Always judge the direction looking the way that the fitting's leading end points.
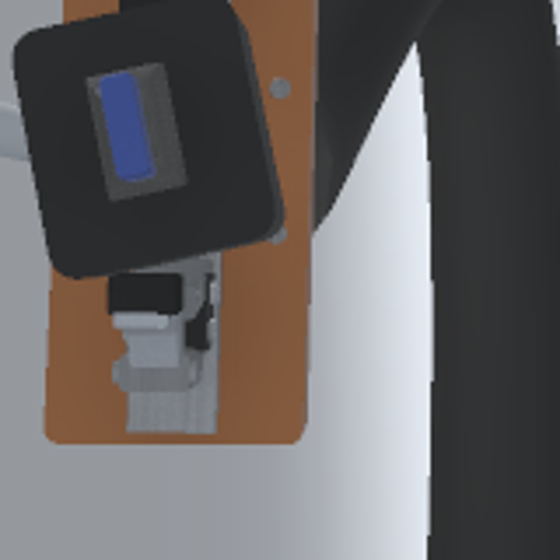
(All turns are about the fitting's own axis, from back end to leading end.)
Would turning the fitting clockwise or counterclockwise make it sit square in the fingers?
counterclockwise

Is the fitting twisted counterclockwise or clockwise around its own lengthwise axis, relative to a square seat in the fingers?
clockwise
